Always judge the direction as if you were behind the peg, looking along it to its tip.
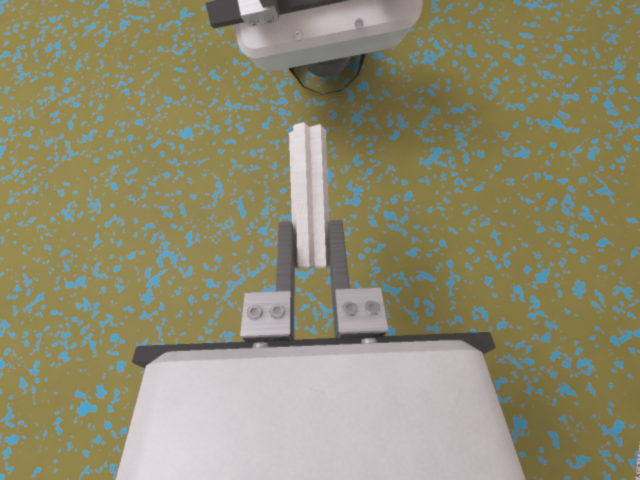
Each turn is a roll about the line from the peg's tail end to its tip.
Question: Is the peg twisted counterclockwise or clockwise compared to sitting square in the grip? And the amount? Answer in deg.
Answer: Counterclockwise, 27 degrees
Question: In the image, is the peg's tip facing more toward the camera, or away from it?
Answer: Away
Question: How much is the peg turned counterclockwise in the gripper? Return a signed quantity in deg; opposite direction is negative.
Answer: 27
